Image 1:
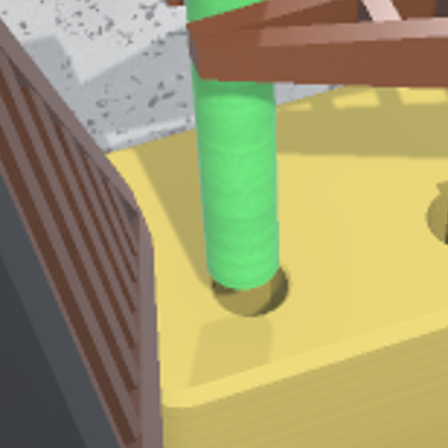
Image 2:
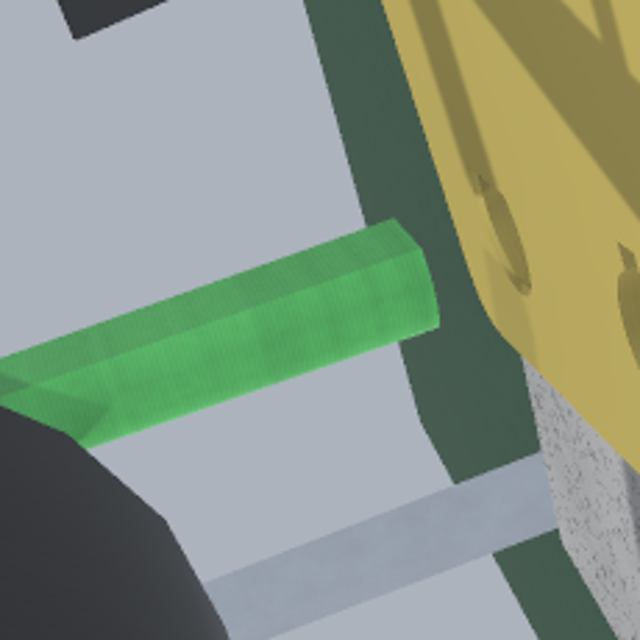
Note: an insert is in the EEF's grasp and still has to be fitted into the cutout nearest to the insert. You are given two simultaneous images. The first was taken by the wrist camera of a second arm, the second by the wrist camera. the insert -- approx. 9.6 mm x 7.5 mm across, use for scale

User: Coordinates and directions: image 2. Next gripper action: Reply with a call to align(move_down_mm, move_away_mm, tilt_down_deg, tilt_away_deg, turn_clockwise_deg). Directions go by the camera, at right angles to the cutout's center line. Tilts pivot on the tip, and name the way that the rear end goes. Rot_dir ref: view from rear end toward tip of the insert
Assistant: align(-0.5, -1.6, 3, 1, -2)
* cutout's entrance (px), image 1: (250, 283)
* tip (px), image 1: (242, 261)
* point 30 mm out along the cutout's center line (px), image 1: (246, 121)
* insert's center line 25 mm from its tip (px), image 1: (235, 114)
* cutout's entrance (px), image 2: (499, 225)
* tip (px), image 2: (416, 266)
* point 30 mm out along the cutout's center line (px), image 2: (113, 382)
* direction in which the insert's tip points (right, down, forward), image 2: [0.94, -0.32, -0.12]
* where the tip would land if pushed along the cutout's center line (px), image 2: (498, 233)
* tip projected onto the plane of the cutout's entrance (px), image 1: (243, 291)
